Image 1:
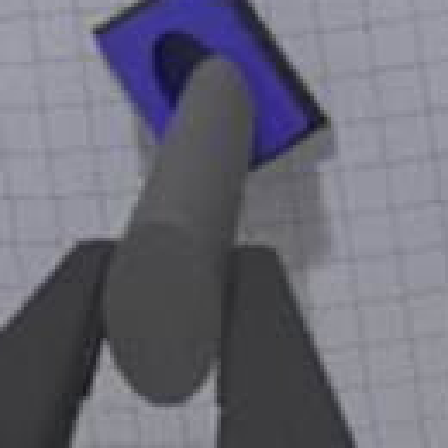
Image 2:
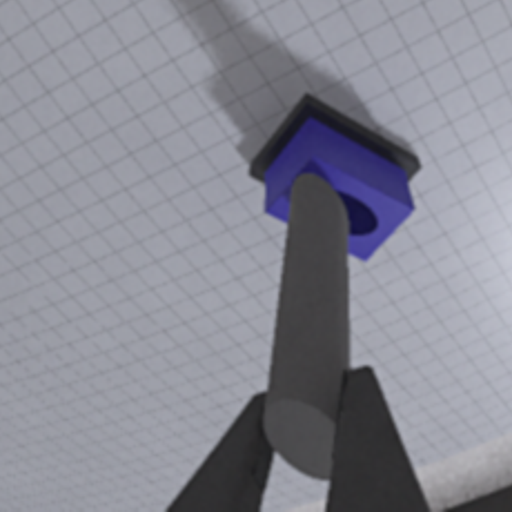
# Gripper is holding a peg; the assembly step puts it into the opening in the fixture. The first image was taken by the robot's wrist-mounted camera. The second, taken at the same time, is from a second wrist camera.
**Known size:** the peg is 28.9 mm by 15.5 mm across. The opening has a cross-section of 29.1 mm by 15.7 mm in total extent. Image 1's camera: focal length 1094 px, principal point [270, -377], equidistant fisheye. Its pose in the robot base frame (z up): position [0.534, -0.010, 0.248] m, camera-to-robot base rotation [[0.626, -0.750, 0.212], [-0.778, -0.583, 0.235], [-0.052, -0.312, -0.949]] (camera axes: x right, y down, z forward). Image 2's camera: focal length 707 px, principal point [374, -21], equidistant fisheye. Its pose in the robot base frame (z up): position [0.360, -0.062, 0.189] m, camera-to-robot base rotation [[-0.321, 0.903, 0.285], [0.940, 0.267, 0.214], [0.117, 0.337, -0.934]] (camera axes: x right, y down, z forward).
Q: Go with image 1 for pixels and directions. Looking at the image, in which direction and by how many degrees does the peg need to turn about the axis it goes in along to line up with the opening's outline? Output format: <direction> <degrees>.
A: counterclockwise 33
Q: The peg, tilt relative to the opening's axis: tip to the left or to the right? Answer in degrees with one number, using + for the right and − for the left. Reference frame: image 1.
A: -1
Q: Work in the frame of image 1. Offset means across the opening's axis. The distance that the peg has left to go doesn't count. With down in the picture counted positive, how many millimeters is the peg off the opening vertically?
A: 6.7 mm
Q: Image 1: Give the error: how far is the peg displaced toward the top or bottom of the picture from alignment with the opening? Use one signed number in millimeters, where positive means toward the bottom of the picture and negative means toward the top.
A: +6.7 mm
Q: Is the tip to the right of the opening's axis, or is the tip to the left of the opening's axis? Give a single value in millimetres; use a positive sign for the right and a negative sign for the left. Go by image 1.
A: 4.8
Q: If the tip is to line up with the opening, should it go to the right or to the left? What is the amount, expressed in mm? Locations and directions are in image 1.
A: 4.8 mm left
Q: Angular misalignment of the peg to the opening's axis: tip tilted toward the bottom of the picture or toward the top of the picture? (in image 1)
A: Up
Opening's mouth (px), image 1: [197, 88]
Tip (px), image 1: [217, 120]
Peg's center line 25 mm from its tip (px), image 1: [207, 156]
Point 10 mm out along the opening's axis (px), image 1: [191, 93]
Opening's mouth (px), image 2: [340, 212]
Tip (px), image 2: [320, 210]
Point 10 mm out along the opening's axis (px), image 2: [343, 231]
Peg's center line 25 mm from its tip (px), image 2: [317, 254]
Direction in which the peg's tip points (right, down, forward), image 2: [-0.04, -0.21, 0.98]
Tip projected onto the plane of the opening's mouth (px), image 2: [319, 202]
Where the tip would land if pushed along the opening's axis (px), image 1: [219, 118]
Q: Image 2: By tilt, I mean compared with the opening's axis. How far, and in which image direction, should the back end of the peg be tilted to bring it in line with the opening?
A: 4° to the right
